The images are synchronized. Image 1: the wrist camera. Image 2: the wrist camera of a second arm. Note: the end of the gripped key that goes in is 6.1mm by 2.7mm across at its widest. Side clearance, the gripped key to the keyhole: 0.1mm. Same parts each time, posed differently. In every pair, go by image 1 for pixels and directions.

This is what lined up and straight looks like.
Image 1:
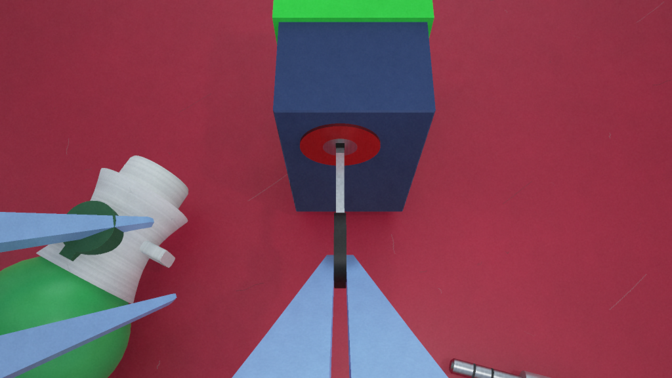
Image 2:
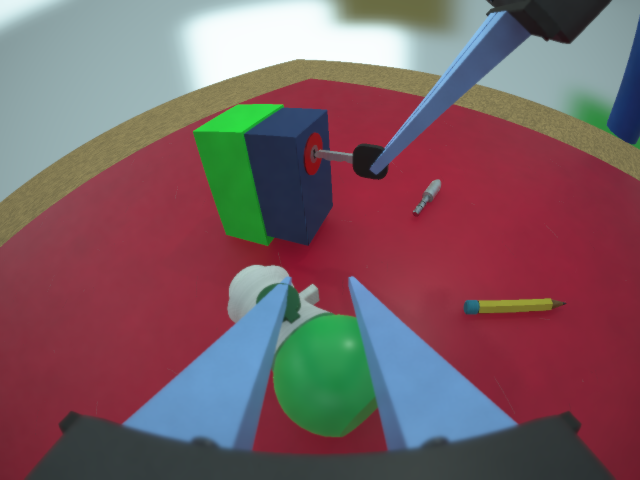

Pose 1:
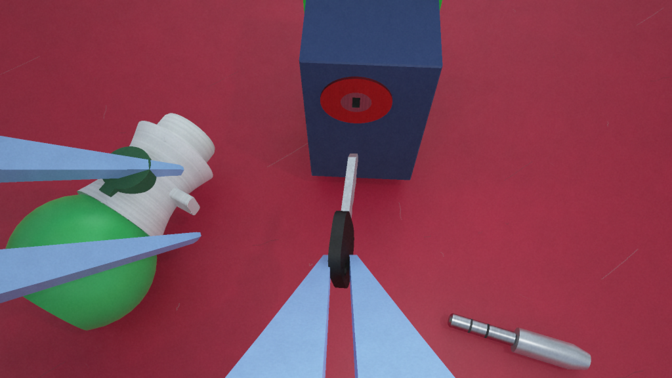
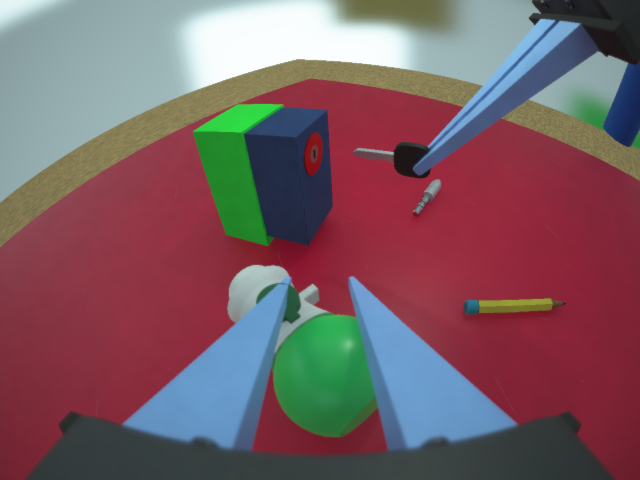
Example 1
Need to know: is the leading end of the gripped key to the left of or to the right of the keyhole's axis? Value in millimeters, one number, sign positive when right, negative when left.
0.1

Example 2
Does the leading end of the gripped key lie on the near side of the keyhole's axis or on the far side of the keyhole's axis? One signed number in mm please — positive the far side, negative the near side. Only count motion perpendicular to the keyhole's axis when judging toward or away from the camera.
-4.6

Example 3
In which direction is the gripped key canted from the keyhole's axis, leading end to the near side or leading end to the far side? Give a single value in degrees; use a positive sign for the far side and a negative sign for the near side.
4

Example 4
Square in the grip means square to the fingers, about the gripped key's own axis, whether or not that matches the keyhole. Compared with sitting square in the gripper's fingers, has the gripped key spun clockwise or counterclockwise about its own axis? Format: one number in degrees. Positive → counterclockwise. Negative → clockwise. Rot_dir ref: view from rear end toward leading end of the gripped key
9

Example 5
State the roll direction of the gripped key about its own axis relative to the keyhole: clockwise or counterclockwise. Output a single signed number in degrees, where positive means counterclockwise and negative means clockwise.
9

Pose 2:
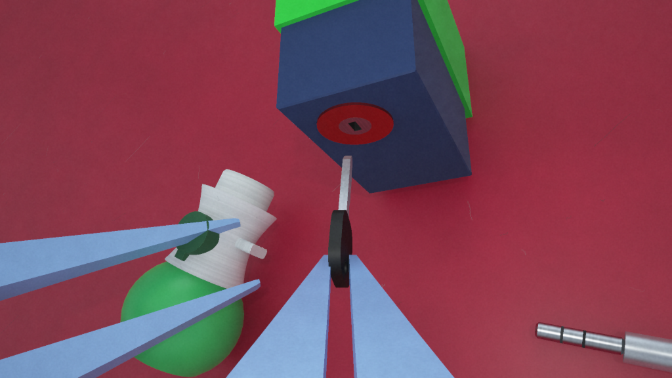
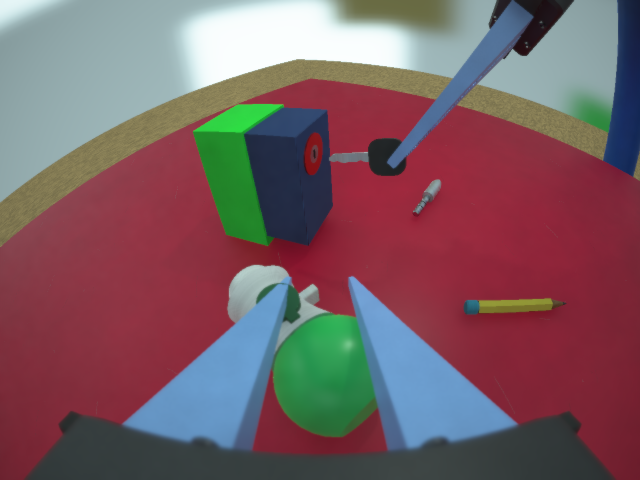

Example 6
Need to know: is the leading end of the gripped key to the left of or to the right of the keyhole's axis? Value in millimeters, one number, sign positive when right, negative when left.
-2.5

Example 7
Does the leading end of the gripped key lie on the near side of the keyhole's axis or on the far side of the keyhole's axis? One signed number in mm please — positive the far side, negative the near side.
1.7

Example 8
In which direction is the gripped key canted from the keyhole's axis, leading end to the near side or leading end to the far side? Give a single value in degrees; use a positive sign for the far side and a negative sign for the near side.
10

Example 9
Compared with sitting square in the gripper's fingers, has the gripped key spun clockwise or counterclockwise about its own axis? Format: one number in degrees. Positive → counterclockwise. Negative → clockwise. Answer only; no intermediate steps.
9

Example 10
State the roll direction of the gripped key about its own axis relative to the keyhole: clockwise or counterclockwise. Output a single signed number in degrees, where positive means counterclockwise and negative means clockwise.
-16

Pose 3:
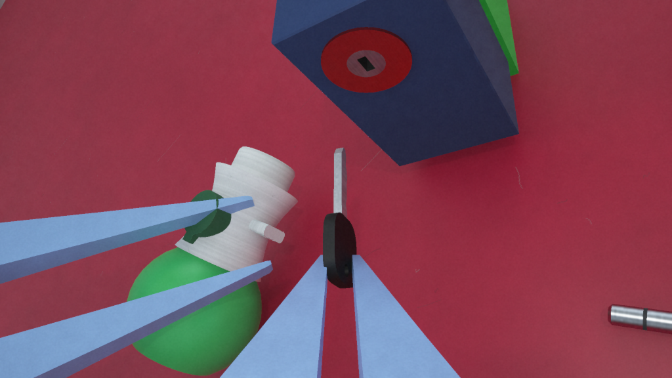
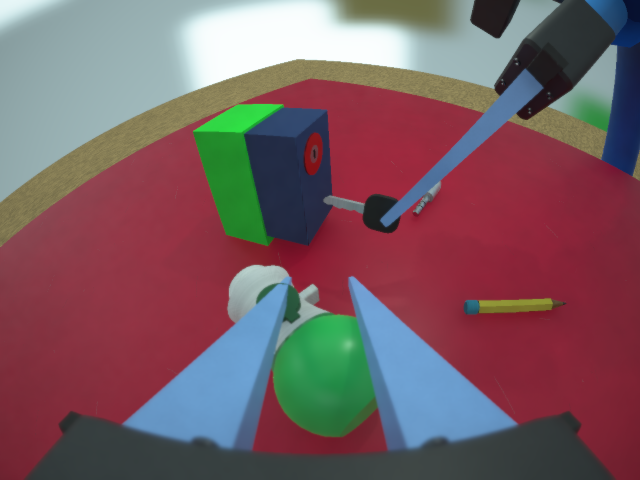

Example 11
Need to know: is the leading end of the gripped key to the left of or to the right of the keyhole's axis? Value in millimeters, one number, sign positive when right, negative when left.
-7.5

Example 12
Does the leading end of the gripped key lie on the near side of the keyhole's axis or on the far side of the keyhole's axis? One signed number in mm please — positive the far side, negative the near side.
27.6

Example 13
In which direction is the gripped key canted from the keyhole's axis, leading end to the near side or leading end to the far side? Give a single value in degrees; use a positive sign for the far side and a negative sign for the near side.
-3

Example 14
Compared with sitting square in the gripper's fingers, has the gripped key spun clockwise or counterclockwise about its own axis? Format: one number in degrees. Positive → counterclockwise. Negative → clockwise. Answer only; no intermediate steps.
19

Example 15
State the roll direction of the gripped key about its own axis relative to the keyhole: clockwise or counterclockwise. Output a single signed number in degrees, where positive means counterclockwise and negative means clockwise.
-14

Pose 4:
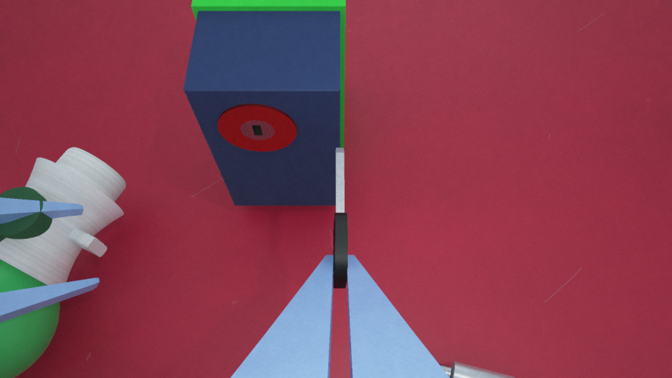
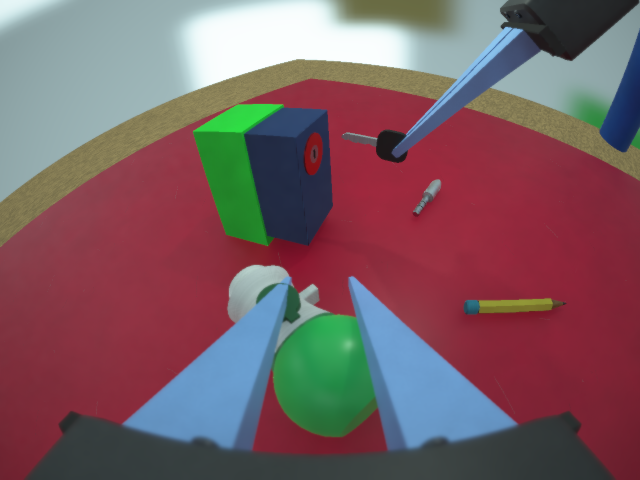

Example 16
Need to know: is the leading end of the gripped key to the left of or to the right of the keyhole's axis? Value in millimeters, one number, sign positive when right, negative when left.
29.2

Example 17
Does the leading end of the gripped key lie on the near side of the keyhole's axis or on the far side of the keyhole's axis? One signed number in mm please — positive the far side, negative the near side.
-4.6

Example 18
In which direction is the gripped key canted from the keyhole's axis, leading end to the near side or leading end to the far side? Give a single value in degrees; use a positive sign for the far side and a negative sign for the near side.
-4

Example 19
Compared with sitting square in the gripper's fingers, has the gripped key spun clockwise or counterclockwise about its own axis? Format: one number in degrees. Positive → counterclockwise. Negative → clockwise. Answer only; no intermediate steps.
-2

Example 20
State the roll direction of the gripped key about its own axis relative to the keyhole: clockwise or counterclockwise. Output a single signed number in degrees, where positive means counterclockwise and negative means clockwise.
-2
